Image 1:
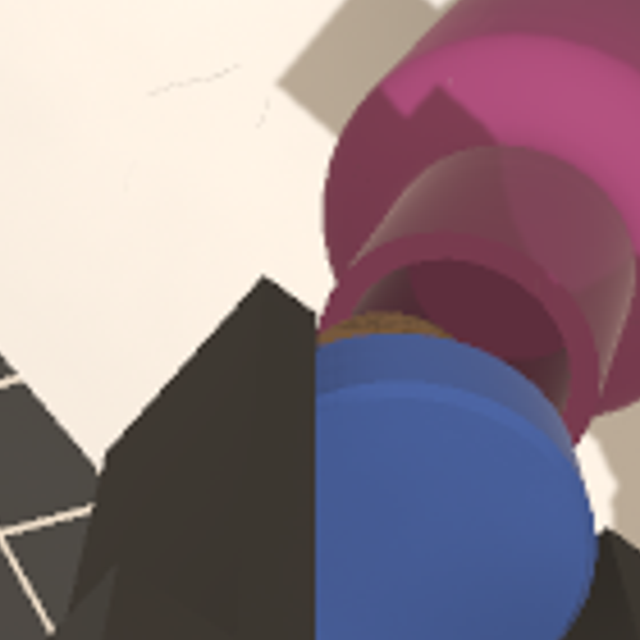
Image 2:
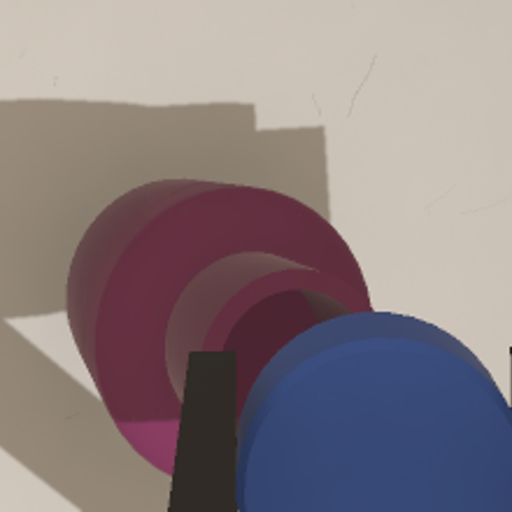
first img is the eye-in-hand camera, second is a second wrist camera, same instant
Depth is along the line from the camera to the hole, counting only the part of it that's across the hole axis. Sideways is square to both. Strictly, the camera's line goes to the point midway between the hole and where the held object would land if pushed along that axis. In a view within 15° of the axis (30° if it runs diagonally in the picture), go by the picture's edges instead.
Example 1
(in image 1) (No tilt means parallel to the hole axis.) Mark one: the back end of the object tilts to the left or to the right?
right
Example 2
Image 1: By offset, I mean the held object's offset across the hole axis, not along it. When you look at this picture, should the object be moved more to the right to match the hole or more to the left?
right
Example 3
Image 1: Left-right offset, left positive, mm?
4.9 mm
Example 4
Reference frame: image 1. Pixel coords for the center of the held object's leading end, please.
(383, 398)
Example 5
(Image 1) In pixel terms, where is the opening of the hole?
(454, 366)
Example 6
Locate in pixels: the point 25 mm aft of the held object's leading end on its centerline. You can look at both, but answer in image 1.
(393, 539)
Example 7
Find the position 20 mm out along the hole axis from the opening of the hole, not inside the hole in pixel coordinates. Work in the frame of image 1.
(408, 455)
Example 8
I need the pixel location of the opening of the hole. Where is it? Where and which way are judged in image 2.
(297, 374)
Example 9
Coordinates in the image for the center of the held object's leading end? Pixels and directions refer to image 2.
(357, 385)
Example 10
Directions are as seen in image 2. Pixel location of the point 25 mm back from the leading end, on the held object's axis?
(381, 474)
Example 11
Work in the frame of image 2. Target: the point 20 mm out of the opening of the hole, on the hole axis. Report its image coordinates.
(339, 405)
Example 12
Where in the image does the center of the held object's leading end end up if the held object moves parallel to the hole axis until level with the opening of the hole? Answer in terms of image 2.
(326, 366)
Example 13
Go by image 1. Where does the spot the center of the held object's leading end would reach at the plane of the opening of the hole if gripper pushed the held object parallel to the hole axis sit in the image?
(417, 340)
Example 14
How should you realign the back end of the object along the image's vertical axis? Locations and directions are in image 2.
Tilt it up
